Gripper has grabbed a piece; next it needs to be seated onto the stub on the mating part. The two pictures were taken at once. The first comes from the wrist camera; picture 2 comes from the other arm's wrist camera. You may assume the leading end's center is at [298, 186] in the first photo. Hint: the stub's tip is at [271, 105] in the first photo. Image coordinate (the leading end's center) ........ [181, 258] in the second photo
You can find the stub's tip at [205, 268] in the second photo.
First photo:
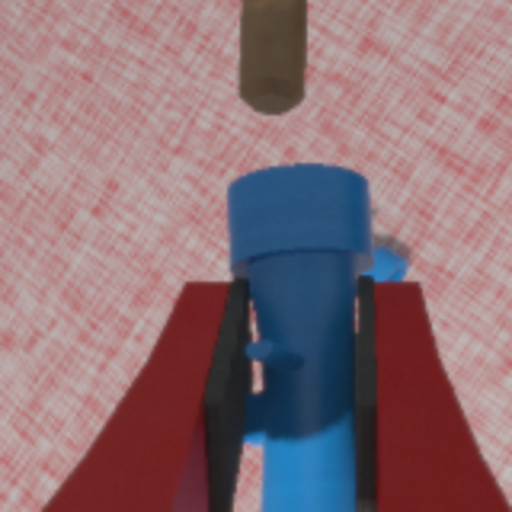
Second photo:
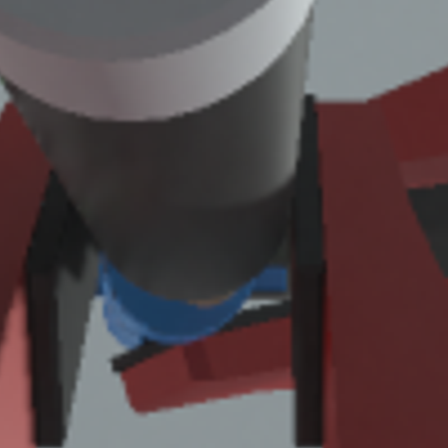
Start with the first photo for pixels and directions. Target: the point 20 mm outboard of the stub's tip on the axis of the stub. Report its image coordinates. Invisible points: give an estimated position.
[266, 289]

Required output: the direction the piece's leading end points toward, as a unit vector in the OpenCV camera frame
[-0.06, -0.97, 0.22]

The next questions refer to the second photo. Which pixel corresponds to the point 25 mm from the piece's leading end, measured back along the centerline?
[162, 285]

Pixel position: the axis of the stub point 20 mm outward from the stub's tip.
[210, 295]

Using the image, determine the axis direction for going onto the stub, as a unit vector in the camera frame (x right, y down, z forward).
[0.01, -0.25, -0.97]

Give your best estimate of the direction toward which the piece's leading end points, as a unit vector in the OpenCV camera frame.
[0.13, -0.22, -0.97]

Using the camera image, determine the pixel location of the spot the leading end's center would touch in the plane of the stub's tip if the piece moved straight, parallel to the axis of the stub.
[177, 245]

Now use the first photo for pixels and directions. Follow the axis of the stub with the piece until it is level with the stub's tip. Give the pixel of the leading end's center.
[299, 112]

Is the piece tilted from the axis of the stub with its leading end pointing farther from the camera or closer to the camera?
closer

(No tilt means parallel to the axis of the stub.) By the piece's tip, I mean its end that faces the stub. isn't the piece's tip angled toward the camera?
yes

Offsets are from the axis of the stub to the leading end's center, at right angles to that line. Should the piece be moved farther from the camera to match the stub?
No

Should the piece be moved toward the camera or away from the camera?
toward the camera

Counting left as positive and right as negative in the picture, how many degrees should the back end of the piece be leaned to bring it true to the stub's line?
4°

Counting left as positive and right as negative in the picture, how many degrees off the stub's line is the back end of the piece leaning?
-4°
